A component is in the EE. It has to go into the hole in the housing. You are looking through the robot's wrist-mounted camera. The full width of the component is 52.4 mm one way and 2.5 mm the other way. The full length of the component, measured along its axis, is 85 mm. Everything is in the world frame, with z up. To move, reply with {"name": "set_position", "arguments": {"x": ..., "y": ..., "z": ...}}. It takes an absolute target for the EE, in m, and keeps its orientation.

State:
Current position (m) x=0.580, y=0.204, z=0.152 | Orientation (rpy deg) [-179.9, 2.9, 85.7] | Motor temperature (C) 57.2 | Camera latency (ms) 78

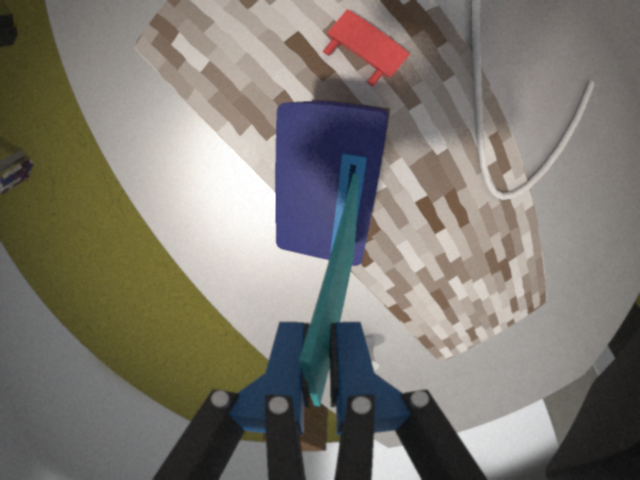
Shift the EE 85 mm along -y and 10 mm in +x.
{"name": "set_position", "arguments": {"x": 0.590, "y": 0.119, "z": 0.152}}
